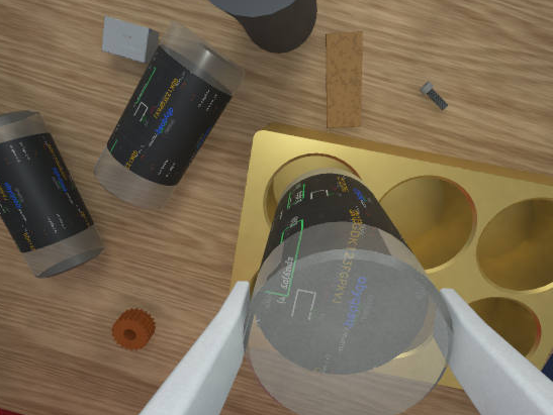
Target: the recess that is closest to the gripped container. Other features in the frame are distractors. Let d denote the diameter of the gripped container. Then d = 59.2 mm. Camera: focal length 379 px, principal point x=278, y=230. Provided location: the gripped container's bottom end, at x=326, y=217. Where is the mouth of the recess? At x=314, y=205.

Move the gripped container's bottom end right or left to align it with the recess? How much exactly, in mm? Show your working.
Leading end at x=326, y=217, recess at x=314, y=205
Gap along the axis ≈ 27.2 mm
Pushed straight in, it lands at x=324, y=204
Its miss has a component of 9.5 px right
Scale that way ≈ 1.53 px/mm
Offset = 9.5 / 1.53 = 6.2 mm
=> Left, 6.2 mm
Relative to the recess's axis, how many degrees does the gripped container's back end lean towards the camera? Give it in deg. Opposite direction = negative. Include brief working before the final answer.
Leading end at x=326, y=217
50 mm back along its center line: x=331, y=249
If it were straight, that would be at x=331, y=249
The difference has a component of 0.0 px away from the camera
At about 1.99 px/mm, that's 0.0 / 1.99 = 0.0 mm
Its back end leans asin(0.0 / 50) = 0° that way
=> 0
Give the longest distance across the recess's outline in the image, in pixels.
99 px
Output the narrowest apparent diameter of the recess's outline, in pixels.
94 px
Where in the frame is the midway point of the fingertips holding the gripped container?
x=341, y=309
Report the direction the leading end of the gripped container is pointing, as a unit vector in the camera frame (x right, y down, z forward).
[0.07, -0.33, 0.94]
